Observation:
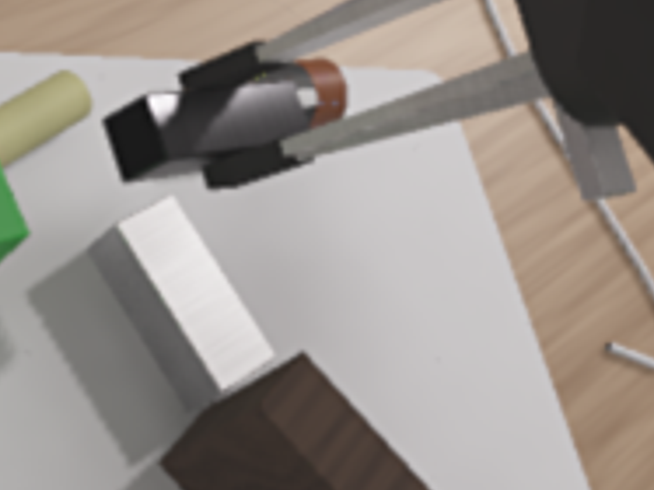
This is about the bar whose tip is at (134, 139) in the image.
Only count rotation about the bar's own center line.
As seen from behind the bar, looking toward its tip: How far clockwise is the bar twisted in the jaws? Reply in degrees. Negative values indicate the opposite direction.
4
